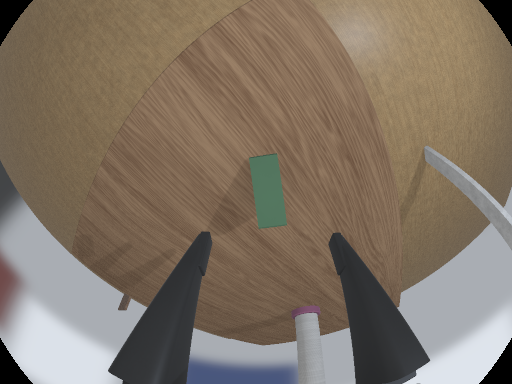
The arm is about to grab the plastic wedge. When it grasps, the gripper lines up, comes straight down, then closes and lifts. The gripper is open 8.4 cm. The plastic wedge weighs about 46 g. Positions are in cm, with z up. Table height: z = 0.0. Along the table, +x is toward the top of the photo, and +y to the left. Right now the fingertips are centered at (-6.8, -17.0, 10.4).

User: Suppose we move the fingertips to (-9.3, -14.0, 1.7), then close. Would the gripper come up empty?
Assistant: Yes.

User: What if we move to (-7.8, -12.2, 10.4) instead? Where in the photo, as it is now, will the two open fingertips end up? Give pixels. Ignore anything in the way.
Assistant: (157, 240) and (263, 248)

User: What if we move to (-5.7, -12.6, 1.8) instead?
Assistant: (188, 166) and (266, 167)

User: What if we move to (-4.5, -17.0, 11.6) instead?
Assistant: (200, 225) and (345, 227)

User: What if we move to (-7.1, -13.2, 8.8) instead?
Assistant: (172, 221) and (276, 225)
